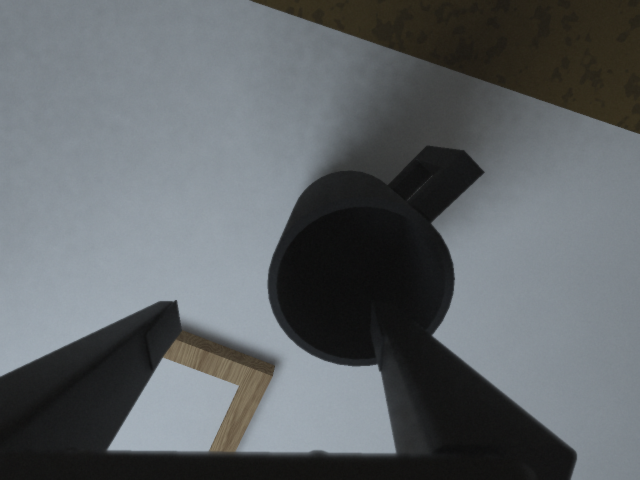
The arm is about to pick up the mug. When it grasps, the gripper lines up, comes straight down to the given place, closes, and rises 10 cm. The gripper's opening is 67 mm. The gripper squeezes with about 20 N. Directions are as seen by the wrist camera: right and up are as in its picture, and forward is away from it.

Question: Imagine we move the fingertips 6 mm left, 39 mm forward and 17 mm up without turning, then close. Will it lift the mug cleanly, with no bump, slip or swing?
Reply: Yes
